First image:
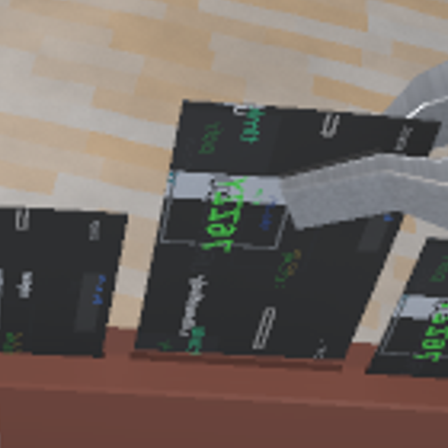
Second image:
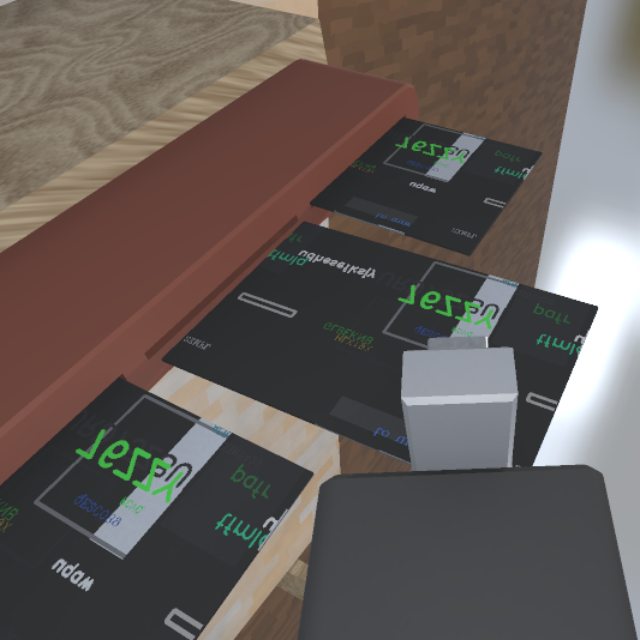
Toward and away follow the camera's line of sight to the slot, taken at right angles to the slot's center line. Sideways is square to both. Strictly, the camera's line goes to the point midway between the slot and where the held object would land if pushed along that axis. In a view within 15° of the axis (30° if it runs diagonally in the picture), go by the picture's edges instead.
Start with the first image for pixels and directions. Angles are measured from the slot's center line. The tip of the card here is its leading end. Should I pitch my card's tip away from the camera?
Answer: No.
